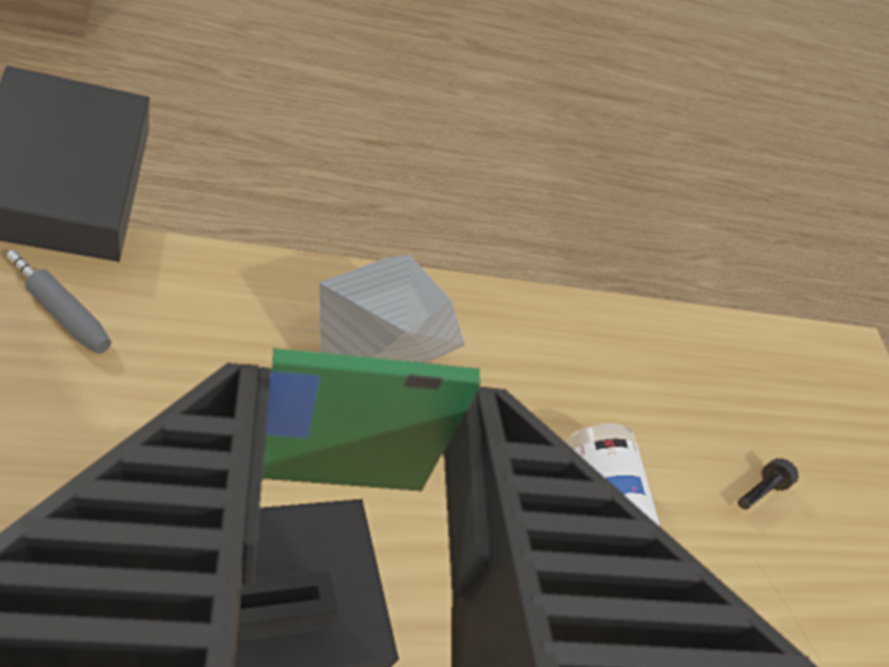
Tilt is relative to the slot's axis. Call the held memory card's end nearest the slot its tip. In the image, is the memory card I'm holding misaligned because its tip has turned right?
Yes

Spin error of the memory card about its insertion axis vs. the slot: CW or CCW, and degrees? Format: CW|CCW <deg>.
CW 12.5

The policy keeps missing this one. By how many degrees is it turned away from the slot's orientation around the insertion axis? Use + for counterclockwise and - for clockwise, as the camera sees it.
-12.5°

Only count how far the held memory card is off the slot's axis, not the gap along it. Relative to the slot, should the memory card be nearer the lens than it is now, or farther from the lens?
Nearer

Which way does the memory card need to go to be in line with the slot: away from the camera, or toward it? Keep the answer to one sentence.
It needs to go toward the camera.

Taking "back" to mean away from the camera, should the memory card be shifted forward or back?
forward

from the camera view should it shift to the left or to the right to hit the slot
to the left

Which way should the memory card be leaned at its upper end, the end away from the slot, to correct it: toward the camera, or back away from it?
Back away from it

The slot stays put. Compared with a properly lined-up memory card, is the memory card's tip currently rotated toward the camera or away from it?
The tip is rotated 5.5° away from the camera.

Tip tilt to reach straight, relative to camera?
5.5° toward the camera.
